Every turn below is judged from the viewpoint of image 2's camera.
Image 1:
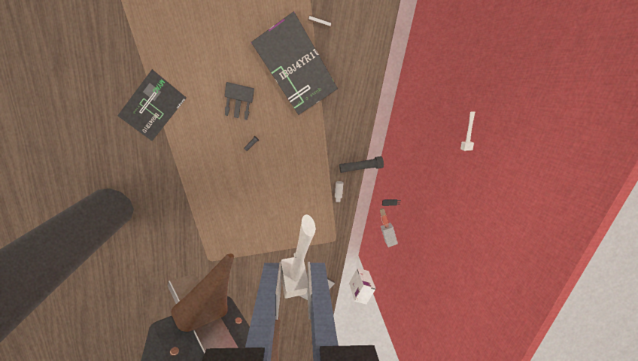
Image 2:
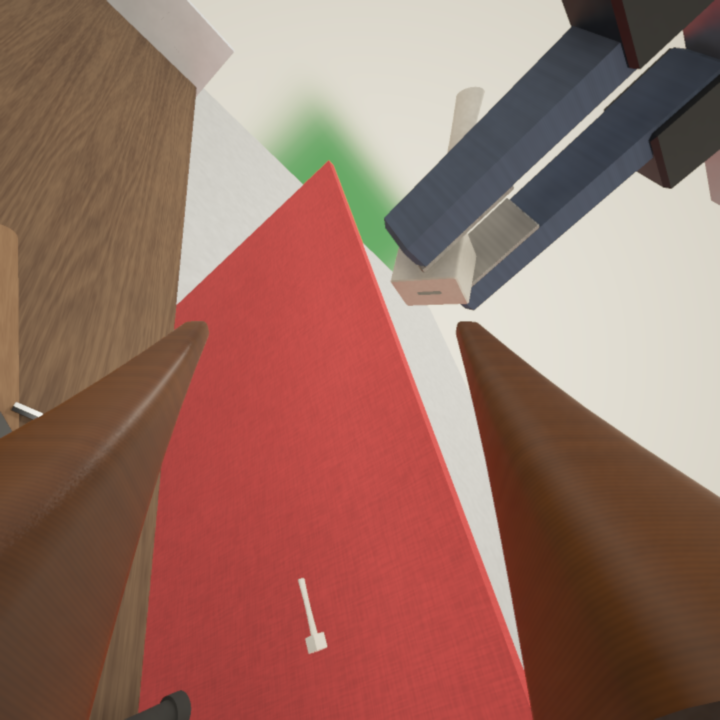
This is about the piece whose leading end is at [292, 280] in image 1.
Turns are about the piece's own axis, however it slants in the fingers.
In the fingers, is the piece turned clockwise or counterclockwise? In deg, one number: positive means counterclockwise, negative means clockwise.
-12
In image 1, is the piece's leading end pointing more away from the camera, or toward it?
away
